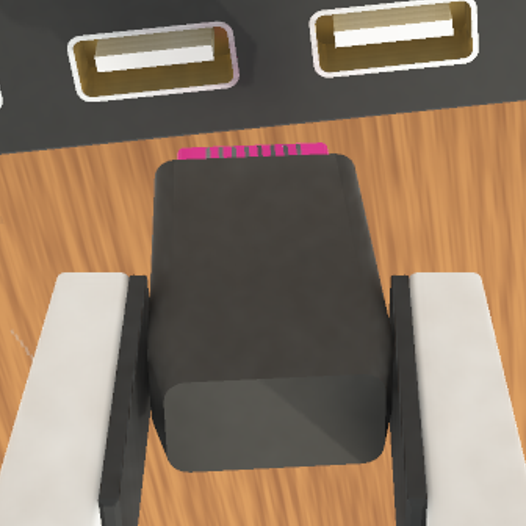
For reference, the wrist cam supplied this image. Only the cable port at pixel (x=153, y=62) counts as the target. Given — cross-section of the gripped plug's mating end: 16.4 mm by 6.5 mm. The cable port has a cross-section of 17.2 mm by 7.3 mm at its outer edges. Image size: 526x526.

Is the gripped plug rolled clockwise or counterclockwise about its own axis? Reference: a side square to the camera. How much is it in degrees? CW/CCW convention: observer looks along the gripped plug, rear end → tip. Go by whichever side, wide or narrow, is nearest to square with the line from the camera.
clockwise, 3 deg
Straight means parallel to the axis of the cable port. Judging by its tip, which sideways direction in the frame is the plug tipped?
Left
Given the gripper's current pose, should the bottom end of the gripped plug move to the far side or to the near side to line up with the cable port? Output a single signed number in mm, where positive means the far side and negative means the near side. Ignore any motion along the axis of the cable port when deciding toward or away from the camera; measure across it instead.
-9
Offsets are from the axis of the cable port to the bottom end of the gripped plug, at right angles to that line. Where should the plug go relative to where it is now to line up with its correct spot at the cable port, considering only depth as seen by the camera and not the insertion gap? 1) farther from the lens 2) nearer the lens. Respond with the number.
2
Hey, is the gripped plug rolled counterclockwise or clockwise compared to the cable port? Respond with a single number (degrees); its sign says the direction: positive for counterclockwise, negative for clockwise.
-6
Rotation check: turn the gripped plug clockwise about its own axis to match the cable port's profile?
no
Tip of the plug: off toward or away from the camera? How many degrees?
Away, 6°
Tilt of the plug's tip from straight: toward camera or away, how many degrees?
Away, 6°
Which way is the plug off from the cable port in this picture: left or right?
right
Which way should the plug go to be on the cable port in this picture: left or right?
left
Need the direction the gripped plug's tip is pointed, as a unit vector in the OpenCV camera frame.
[-0.07, -0.46, 0.88]
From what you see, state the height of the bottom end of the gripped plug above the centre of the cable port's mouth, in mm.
8 mm
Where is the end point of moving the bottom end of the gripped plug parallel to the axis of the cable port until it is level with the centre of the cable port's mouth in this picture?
(253, 132)
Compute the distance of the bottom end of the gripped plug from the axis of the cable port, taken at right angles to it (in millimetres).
14 mm
